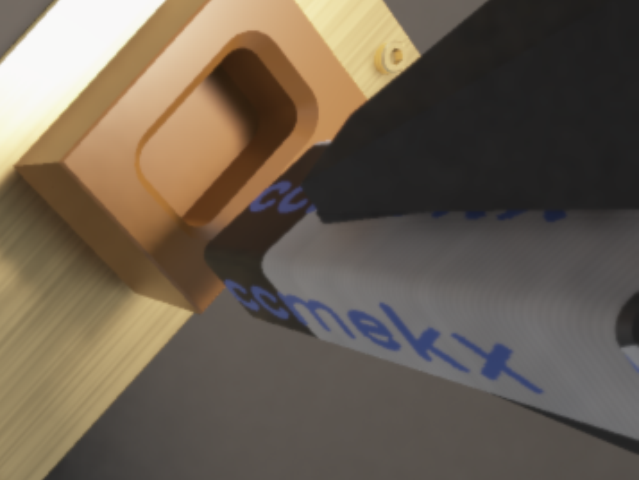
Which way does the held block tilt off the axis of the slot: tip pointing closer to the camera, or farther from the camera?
Farther
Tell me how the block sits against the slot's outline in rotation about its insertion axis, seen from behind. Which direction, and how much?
Clockwise, 3 degrees
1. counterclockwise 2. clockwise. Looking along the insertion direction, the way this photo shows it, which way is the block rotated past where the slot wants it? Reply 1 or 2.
2
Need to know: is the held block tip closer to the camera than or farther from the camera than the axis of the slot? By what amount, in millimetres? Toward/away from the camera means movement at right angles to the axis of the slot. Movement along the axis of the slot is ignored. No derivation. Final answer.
Closer, 1 mm
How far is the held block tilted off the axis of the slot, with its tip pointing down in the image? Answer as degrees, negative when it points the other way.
+1
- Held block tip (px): (288, 231)
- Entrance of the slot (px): (228, 137)
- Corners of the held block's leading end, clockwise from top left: (195, 252), (321, 135), (380, 210), (257, 324)
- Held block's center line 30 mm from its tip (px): (612, 258)
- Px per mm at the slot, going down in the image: 8.1
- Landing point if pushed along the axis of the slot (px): (219, 225)
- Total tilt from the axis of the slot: 6 degrees
